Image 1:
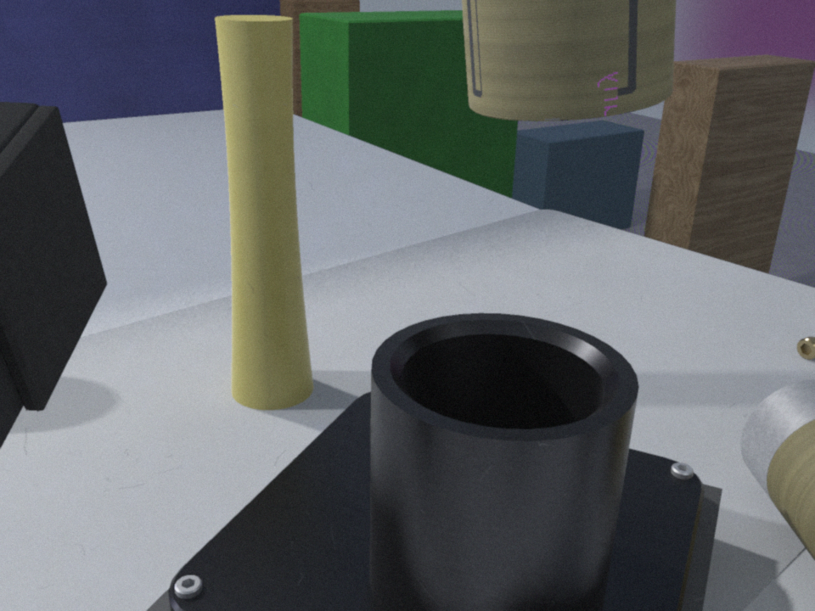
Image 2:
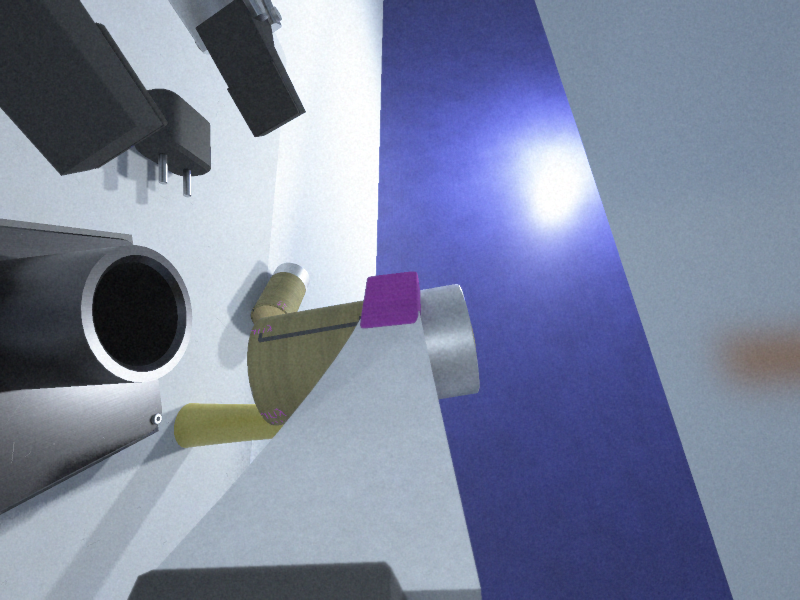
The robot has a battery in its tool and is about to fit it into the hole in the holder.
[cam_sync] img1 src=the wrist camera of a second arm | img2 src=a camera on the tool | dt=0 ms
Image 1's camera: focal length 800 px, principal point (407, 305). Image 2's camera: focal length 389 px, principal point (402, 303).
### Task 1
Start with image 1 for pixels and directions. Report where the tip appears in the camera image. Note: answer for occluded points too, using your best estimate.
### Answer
(568, 98)
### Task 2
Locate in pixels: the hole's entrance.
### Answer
(503, 367)
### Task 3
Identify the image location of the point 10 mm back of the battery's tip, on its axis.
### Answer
(567, 35)
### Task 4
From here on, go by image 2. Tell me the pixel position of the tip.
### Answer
(271, 370)
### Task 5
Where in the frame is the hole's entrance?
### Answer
(146, 313)
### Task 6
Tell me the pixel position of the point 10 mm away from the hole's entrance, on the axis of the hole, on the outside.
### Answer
(174, 310)
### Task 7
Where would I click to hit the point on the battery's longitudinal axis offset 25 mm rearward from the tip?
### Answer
(350, 357)
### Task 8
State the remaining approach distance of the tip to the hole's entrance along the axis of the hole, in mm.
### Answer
41.0 mm
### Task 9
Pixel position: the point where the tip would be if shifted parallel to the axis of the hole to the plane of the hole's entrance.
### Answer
(152, 378)
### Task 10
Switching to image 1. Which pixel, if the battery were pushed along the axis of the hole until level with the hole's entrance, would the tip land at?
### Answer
(545, 321)
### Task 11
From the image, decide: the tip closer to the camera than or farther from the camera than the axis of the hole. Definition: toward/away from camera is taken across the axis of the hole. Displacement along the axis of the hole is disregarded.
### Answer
farther
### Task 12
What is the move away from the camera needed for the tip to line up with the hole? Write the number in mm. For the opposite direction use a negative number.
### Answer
-20.0
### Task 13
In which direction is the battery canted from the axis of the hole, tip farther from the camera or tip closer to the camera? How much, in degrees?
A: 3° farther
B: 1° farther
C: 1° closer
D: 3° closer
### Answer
A
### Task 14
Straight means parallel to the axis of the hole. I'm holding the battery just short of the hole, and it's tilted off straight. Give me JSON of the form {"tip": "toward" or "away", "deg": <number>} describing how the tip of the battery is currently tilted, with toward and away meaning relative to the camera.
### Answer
{"tip": "away", "deg": 3}
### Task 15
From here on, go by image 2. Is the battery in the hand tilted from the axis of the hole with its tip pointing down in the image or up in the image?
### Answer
down
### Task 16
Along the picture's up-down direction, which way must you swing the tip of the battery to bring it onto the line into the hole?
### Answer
Upward
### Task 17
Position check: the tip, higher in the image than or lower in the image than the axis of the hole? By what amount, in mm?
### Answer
21.0 mm lower
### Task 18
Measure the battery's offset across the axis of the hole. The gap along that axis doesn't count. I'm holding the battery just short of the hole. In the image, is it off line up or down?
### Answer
down
